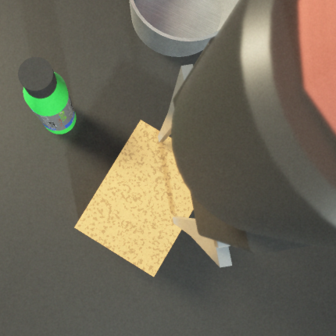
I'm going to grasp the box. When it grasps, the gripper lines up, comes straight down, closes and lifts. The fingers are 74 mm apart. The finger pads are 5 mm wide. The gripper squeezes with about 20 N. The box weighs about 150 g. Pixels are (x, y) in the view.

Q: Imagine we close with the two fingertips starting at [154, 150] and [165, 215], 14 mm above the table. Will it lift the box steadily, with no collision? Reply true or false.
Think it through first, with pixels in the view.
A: Way in: a finger hits the box at [157, 138].
Answer: false
